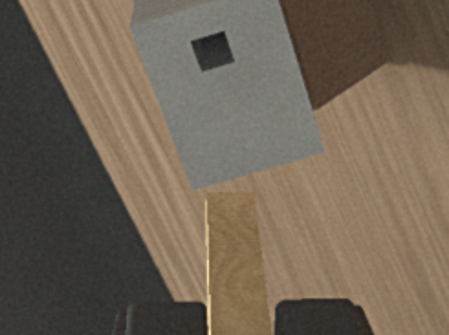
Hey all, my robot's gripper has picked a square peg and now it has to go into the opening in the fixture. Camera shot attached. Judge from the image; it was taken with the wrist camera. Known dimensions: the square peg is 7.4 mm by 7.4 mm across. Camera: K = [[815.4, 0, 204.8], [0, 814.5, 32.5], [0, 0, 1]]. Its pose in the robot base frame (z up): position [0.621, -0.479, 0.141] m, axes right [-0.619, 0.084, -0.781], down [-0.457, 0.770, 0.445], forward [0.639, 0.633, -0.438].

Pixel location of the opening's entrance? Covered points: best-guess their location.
(212, 51)
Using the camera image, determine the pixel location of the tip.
(230, 212)
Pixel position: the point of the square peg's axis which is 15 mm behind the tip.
(234, 273)
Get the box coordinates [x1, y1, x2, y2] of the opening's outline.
[189, 30, 235, 72]
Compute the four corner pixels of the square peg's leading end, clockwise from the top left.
(206, 192), (254, 192), (252, 232), (206, 232)
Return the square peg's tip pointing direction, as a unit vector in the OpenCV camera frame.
[-0.01, -0.36, 0.93]
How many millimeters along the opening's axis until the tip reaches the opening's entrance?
67 mm
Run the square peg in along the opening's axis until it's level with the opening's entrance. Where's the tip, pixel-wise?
(218, 49)
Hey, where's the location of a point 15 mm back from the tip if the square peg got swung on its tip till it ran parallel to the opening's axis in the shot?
(234, 273)
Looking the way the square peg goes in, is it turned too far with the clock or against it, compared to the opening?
With it
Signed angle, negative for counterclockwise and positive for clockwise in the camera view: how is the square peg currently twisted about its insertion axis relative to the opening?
18°
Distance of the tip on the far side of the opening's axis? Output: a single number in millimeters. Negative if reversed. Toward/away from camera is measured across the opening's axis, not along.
0
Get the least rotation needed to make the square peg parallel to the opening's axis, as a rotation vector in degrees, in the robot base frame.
[0, 0, 0]
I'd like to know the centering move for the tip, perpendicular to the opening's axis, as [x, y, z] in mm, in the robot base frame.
[0.7, 0.3, 1.1]
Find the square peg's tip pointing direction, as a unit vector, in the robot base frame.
[0.77, 0.31, -0.56]
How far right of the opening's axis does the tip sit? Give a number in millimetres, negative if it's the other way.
1
